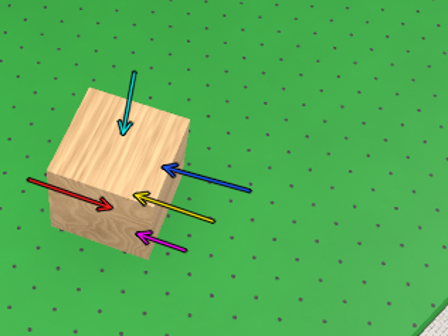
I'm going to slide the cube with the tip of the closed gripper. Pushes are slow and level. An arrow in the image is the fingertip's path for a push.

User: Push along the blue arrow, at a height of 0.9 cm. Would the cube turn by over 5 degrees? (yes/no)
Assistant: yes
